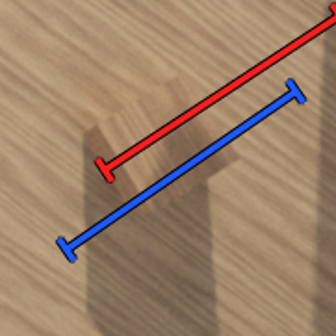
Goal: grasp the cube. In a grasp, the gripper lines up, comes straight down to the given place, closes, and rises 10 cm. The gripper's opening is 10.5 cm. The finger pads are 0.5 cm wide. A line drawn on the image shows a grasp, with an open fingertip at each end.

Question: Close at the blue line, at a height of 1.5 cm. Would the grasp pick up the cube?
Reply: Yes.
